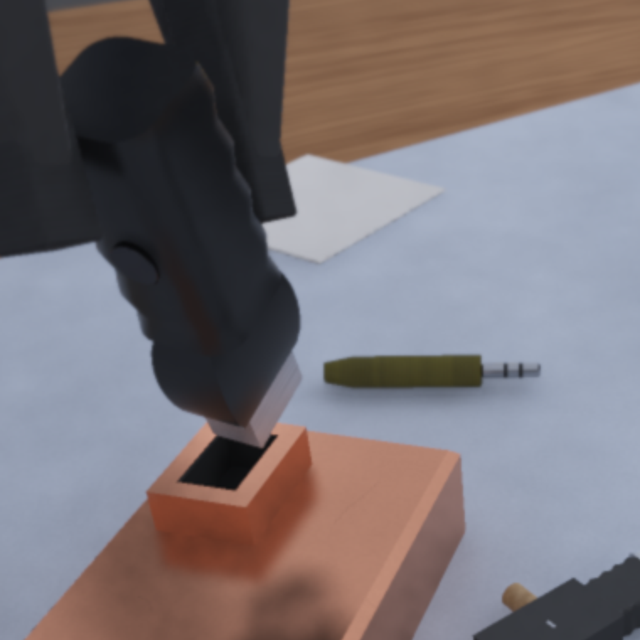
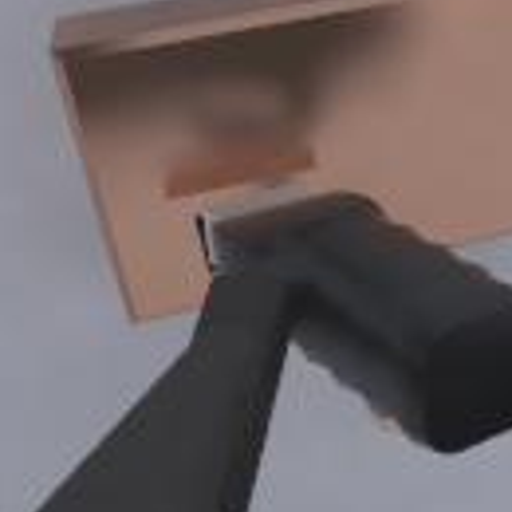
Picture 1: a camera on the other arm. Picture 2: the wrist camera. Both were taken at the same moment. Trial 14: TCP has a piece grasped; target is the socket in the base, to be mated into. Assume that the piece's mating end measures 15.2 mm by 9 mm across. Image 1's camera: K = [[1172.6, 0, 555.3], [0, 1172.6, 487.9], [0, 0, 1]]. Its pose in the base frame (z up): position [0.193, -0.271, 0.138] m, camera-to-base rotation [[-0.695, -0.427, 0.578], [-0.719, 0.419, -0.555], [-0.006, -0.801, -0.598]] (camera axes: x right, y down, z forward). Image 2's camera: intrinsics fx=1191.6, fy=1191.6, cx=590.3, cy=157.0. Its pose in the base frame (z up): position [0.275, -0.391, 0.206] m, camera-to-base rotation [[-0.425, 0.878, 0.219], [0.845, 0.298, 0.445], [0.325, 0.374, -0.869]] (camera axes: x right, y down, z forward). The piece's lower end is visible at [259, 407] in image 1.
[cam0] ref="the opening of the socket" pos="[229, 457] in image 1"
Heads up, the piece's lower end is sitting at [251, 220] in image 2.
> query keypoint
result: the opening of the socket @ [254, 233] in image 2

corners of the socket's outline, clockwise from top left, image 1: [223, 428], [276, 435], [234, 489], [179, 481]
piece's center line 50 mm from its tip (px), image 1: [158, 182]
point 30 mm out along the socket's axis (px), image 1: [196, 305]
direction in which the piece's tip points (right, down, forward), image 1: [0.05, 0.54, 0.84]
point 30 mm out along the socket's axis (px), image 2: [271, 321]
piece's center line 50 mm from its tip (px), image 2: [420, 332]
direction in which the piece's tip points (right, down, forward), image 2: [-0.63, -0.24, 0.73]
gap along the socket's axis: 12 mm
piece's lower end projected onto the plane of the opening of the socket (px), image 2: [245, 190]
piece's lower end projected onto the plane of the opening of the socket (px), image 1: [270, 464]
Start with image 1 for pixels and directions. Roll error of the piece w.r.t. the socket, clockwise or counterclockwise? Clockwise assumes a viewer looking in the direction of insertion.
clockwise
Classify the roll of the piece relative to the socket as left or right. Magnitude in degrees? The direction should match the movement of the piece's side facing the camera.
left, 6°
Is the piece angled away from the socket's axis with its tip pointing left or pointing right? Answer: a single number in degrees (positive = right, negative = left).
9
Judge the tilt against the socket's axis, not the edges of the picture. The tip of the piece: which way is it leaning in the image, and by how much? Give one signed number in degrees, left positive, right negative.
-9°
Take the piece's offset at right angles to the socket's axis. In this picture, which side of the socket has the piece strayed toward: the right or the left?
It has strayed toward the right.
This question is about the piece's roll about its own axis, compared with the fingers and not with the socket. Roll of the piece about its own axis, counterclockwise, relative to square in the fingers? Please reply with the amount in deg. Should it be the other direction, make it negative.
4
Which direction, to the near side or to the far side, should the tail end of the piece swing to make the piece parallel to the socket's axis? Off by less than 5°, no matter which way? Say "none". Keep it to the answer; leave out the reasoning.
far side
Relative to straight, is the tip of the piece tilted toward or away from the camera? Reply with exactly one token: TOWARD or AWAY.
AWAY
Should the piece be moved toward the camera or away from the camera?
away from the camera
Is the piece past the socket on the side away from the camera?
No
